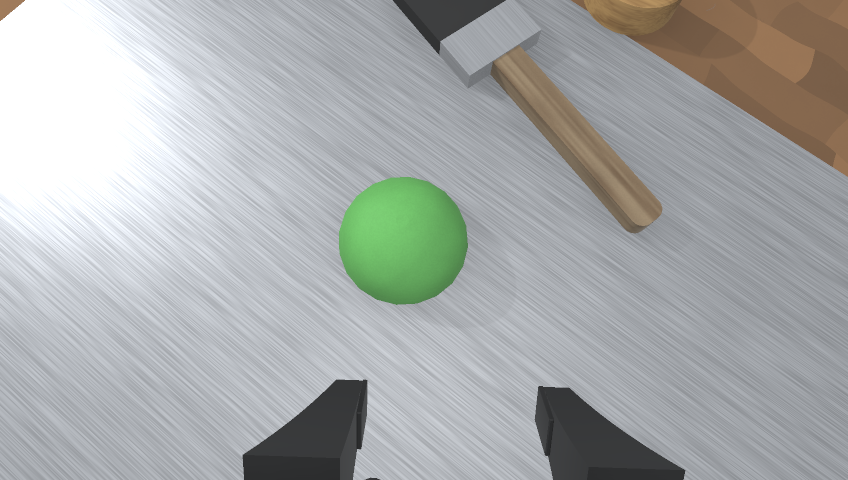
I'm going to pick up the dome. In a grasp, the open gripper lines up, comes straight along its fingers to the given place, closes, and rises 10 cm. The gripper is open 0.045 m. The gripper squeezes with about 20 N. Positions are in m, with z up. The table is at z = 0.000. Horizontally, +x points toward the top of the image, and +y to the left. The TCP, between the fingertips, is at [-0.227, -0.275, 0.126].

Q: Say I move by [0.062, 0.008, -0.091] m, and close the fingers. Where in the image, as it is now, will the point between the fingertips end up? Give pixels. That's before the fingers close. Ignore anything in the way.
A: [418, 262]

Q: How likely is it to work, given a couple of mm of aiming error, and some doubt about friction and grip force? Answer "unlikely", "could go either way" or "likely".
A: unlikely

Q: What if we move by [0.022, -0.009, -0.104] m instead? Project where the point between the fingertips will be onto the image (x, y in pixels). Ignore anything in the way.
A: [457, 358]

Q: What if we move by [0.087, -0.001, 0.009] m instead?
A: [453, 95]

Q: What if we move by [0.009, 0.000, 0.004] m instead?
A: [452, 362]

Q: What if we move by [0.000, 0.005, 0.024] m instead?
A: [434, 395]

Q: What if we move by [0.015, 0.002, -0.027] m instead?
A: [439, 354]

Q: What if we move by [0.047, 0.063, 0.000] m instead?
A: [229, 230]

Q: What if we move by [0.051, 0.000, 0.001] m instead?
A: [449, 218]

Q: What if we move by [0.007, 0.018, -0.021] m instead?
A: [388, 378]
